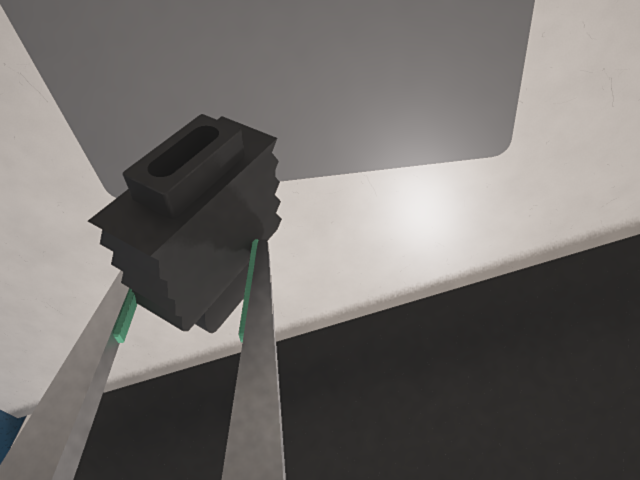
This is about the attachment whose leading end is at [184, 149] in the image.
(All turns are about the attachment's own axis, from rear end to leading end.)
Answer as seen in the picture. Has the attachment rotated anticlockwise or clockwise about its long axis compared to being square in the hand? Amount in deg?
clockwise, 30.1°
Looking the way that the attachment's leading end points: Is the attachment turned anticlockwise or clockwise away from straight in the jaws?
anticlockwise
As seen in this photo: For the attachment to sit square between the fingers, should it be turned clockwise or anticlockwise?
anticlockwise
